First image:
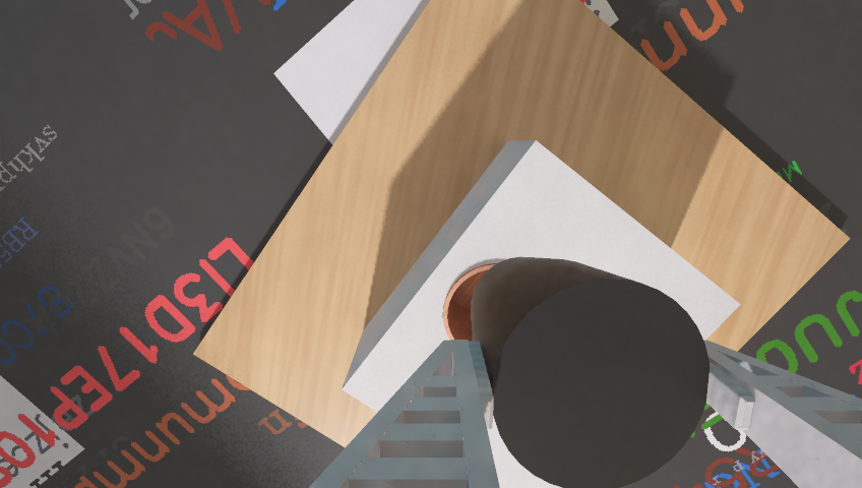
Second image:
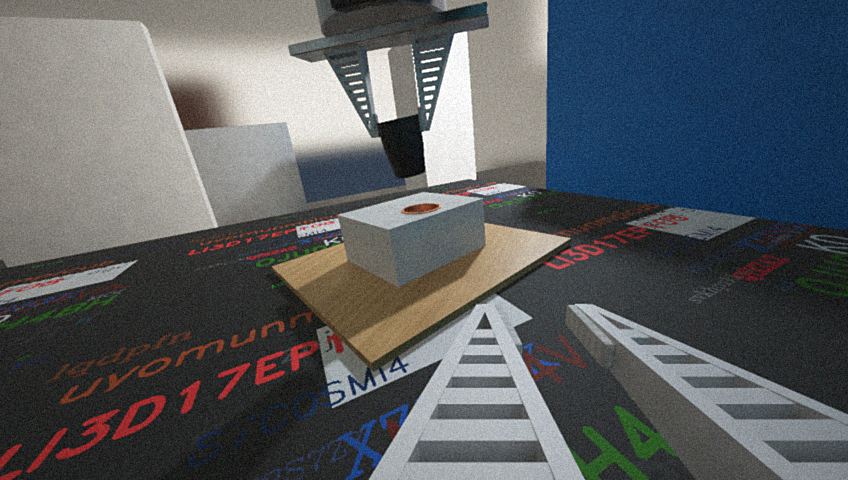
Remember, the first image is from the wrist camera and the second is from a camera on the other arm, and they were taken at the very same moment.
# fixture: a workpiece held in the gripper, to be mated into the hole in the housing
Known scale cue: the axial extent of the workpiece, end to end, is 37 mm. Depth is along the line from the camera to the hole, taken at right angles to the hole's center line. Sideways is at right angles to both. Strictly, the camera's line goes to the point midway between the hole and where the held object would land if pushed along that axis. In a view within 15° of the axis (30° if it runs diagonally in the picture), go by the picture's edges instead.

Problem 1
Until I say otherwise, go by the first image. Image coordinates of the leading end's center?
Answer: [520, 305]

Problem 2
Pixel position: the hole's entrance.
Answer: [496, 315]

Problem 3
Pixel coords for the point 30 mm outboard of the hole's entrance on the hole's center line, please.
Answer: [516, 370]

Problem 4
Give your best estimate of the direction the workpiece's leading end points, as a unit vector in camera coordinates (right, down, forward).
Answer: [-0.07, -0.14, 0.99]

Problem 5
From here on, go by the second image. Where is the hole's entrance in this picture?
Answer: [421, 207]

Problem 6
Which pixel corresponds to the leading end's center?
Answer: [410, 174]

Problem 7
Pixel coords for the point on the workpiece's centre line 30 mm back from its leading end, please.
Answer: [400, 129]

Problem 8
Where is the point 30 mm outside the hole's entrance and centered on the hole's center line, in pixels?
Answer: [416, 168]

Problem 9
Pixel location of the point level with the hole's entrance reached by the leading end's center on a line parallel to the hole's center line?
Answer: [415, 212]

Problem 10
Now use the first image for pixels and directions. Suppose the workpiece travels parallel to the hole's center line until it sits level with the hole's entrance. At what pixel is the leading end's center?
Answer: [499, 268]

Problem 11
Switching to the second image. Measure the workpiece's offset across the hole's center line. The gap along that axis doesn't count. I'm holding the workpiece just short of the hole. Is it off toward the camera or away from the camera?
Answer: It's off toward the camera.

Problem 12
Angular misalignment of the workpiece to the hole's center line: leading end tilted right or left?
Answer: right

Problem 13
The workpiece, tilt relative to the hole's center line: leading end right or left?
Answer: right

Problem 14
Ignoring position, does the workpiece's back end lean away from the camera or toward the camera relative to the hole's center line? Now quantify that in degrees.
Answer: toward, 4.0°

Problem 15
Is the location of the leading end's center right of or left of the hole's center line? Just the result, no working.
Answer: left

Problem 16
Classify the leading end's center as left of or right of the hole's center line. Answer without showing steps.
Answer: left

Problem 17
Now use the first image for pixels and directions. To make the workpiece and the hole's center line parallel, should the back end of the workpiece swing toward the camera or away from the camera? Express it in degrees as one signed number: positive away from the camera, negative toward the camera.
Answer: 3.1

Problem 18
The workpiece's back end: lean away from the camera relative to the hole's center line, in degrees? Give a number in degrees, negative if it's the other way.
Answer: -3.1
